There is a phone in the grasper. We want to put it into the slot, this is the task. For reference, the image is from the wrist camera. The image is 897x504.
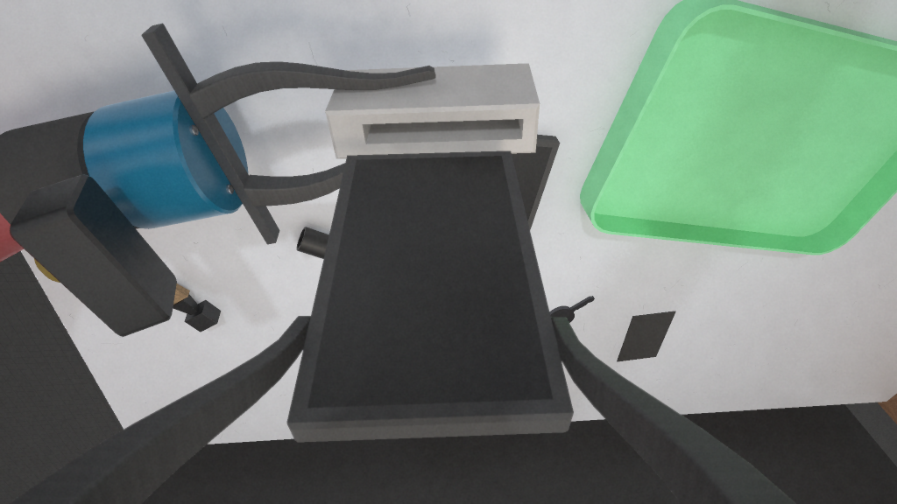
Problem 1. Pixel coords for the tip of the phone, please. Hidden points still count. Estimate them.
(429, 160)

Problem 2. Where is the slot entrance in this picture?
(442, 131)

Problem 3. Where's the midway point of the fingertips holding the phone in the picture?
(431, 323)

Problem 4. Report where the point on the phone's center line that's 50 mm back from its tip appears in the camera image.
(430, 235)

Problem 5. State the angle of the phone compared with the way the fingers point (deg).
28°

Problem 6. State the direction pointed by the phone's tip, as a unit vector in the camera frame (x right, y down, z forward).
[-0.03, -0.68, 0.74]

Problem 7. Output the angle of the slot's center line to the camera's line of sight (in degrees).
29°

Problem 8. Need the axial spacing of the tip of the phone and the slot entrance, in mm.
14 mm

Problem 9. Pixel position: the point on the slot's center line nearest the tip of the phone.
(442, 148)

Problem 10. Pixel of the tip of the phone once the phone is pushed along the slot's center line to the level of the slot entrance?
(430, 143)

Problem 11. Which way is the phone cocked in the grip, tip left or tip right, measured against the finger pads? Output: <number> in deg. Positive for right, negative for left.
-3

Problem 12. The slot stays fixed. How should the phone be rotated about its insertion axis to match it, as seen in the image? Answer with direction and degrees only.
counterclockwise 2 degrees

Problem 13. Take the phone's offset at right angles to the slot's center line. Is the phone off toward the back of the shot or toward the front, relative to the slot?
Toward the back

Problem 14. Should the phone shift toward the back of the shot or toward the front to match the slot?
Toward the front

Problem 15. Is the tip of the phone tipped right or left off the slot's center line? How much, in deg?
Left, 3°
